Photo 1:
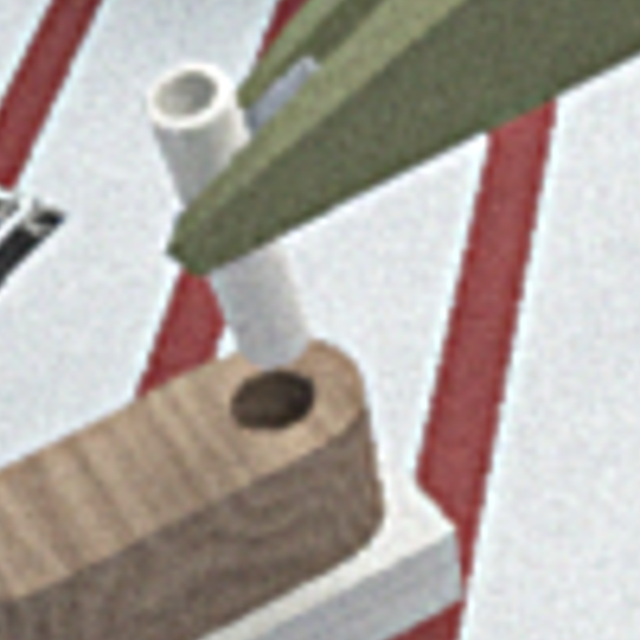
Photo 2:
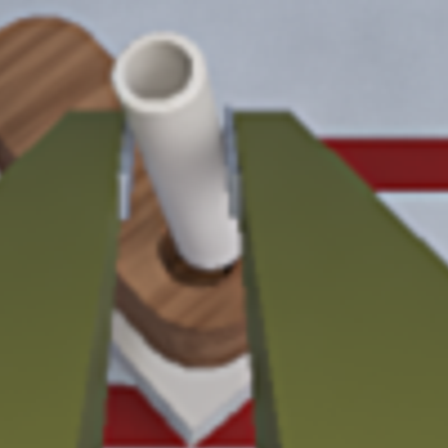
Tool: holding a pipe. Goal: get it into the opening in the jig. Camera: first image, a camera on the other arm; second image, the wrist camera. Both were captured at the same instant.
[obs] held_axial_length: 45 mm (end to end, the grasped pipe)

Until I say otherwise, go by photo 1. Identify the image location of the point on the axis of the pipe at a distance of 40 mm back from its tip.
(197, 127)
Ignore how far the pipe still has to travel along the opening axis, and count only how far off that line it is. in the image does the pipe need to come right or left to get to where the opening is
left
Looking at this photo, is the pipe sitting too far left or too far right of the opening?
It's sitting too far right.
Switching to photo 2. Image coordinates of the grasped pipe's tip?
(211, 234)
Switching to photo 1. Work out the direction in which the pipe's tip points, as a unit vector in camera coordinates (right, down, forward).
[0.15, 0.59, 0.80]
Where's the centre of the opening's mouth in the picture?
(272, 399)
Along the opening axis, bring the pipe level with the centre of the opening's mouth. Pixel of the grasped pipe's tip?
(285, 390)
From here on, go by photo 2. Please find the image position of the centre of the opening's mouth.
(197, 249)
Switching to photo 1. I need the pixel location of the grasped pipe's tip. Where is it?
(274, 335)
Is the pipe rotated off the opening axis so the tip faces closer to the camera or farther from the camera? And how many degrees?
farther, 7 deg
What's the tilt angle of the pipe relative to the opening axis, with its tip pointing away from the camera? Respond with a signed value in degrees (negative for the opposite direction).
7
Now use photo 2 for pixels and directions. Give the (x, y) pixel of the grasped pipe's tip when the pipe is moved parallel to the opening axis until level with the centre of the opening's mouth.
(209, 258)
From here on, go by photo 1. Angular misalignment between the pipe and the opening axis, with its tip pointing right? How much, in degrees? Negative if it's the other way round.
5
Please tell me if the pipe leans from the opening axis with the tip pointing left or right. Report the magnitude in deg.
right, 5 deg
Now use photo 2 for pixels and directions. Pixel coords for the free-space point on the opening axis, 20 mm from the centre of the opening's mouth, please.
(200, 197)
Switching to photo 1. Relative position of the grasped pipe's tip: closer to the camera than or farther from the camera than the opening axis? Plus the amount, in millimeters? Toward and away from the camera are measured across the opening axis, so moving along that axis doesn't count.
farther, 1.1 mm
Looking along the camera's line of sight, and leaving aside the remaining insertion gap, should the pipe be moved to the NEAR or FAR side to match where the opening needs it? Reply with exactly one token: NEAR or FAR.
NEAR
